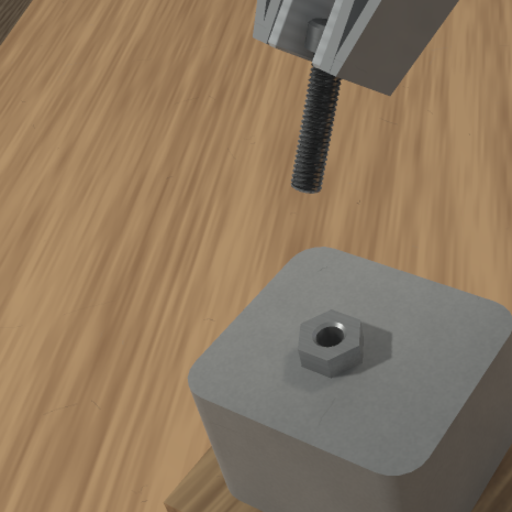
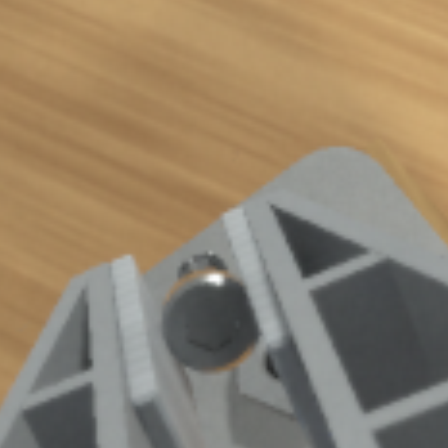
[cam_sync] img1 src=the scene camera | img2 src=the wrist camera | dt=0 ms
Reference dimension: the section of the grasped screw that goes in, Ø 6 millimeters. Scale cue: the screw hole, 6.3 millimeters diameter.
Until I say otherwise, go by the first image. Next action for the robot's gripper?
Swing the grasped screw's rear end 21 degrees left and 16 degrees to the near side, pivoting on its tip. Shift the grasped screw 1.5 mm left and 3.8 mm to the far side. Then slide it straight in.

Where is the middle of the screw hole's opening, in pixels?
(329, 334)

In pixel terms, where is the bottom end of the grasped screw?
(305, 188)

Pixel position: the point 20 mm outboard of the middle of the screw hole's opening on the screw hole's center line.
(315, 268)

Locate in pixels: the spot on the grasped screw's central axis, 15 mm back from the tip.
(319, 111)

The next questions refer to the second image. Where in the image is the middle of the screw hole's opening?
(286, 357)

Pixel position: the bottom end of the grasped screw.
(204, 278)

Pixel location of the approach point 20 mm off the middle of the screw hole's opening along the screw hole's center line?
(267, 322)

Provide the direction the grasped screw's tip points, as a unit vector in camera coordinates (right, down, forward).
[0.10, -0.16, 0.98]

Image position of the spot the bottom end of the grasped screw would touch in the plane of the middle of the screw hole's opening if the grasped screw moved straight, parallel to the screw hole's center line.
(256, 362)

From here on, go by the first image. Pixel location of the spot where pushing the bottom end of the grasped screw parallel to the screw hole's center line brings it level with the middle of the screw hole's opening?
(338, 345)

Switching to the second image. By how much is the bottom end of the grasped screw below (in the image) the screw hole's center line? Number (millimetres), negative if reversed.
0.5

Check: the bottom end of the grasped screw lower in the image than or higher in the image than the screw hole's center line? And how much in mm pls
Lower, 0.5 mm

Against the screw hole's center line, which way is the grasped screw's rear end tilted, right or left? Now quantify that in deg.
Right, 9 degrees

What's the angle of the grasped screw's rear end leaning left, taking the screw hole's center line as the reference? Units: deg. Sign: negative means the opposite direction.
-9
